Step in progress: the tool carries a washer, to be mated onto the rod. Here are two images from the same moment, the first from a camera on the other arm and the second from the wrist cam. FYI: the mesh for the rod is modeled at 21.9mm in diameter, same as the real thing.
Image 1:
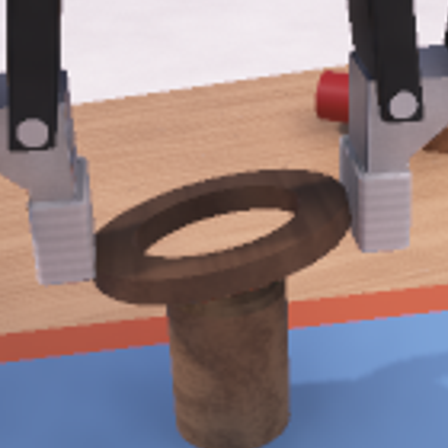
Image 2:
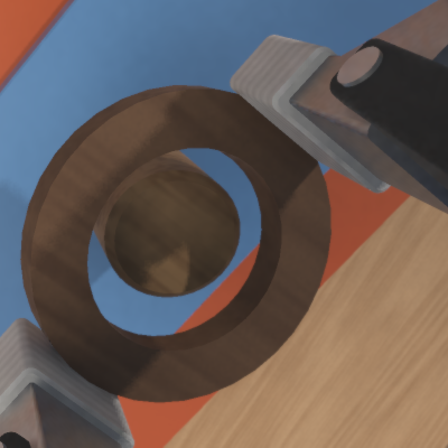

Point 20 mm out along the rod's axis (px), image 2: (218, 294)

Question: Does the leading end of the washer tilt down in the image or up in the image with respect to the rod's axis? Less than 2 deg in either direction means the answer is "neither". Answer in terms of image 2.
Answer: Down

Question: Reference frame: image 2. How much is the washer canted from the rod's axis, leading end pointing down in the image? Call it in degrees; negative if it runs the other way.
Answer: 3
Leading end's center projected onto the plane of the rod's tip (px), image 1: (226, 294)
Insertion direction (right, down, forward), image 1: [-0.01, 0.90, 0.44]

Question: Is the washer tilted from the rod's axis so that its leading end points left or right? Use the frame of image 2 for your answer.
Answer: Left

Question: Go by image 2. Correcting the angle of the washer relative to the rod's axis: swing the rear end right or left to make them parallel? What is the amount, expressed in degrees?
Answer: 12 deg left
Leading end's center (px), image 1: (223, 244)
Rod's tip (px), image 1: (225, 279)
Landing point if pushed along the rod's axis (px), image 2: (152, 216)
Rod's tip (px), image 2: (174, 238)
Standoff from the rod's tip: 10.1 mm

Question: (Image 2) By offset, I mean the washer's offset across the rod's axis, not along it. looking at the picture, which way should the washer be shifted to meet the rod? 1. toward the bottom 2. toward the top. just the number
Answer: 1

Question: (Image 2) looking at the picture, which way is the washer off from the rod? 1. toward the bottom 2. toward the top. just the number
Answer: 2
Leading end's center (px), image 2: (170, 241)

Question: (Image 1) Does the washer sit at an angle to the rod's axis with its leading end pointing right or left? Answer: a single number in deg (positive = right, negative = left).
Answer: 10

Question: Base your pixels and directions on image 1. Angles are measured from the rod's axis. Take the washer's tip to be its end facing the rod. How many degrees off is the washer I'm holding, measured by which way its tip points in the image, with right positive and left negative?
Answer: 10°

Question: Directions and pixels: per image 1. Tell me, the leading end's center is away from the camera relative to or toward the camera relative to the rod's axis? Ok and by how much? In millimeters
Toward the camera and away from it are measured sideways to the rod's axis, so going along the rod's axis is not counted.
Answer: 5.3 mm toward

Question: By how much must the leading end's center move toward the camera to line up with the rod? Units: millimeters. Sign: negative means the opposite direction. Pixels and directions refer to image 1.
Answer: -5.3
